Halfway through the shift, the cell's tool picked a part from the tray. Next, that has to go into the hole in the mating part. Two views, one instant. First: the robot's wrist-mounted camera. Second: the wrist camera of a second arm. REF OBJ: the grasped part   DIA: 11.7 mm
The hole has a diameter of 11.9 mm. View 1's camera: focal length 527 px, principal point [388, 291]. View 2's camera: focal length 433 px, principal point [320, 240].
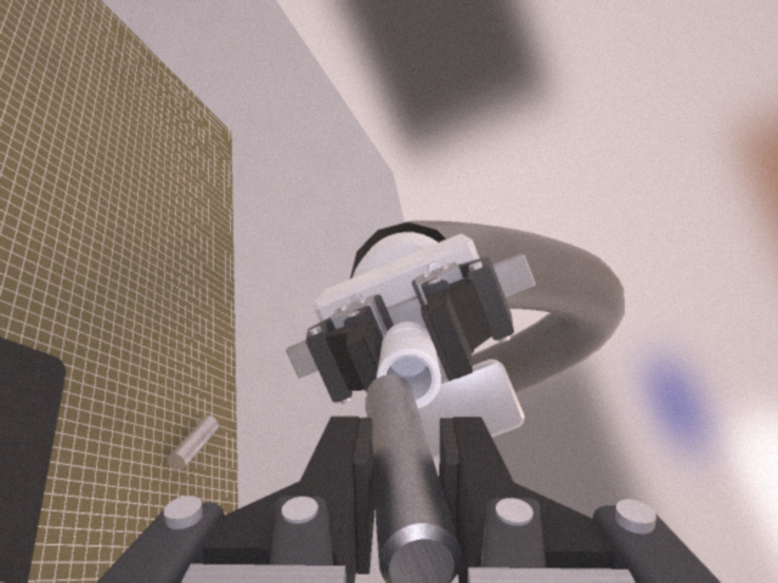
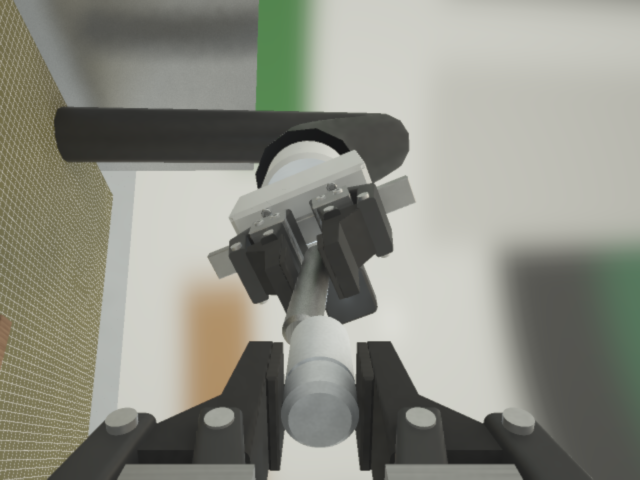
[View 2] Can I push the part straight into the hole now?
Not yet. Tilt the part's tail end 4° left and 4° farther from the camera, pivoting on its tip. Shift the part 5.4 mm right. Then slide it straight in.
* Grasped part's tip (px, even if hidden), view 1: [389, 394]
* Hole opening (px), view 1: [408, 380]
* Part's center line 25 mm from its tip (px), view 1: [398, 442]
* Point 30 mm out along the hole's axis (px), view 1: [409, 429]
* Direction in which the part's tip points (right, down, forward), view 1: [-0.07, -0.20, 0.98]
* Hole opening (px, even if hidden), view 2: [319, 341]
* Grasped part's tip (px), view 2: [301, 334]
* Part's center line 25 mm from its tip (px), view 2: [309, 295]
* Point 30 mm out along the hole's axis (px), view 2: [319, 299]
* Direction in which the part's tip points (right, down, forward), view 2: [-0.08, 0.33, -0.94]
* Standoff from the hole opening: 3.6 mm
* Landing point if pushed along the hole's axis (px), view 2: [300, 340]
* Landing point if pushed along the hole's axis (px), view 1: [389, 389]
